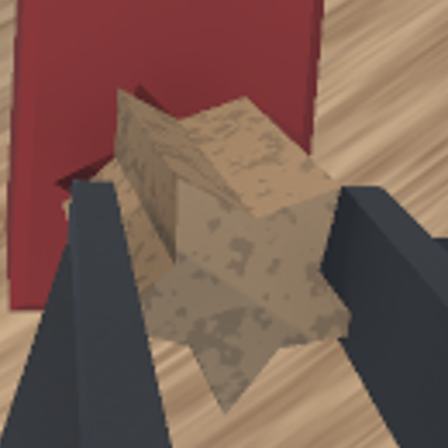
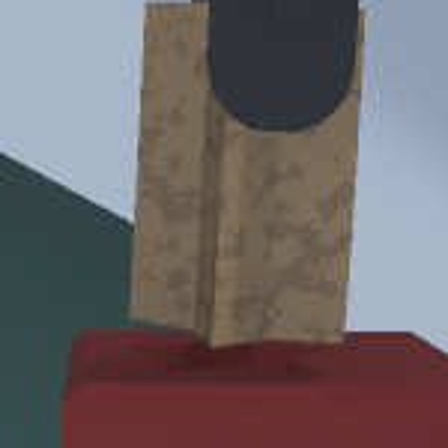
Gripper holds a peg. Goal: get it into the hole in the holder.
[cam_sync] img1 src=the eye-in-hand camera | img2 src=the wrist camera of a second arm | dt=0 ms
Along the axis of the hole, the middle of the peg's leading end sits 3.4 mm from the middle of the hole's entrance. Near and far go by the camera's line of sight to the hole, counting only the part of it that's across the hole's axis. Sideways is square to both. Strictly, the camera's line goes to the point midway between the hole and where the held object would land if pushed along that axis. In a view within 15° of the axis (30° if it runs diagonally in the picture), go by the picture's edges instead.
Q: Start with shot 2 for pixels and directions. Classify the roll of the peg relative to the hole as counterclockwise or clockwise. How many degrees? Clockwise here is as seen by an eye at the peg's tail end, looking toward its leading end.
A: counterclockwise, 15°
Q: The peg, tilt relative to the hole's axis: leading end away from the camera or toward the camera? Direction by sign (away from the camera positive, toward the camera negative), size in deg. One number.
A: 3
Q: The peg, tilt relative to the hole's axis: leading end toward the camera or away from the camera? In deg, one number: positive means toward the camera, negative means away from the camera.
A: -3
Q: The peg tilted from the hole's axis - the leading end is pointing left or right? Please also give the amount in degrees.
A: left, 2°
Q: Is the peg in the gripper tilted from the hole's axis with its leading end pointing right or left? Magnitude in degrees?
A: left, 2°
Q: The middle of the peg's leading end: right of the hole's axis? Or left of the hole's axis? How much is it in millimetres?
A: right, 2.0 mm
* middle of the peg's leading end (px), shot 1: (170, 178)
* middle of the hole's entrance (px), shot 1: (165, 185)
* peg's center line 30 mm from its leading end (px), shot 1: (231, 271)
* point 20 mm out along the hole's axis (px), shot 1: (190, 248)
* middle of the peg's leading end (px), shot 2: (242, 324)
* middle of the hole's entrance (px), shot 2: (224, 354)
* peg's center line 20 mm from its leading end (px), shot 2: (254, 145)
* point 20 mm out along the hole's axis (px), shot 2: (228, 174)
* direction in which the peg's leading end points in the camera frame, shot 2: [-0.05, 1.00, 0.09]
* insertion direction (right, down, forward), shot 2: [-0.02, 1.00, 0.03]
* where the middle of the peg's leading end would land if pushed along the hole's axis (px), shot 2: (241, 354)
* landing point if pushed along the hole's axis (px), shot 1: (166, 169)
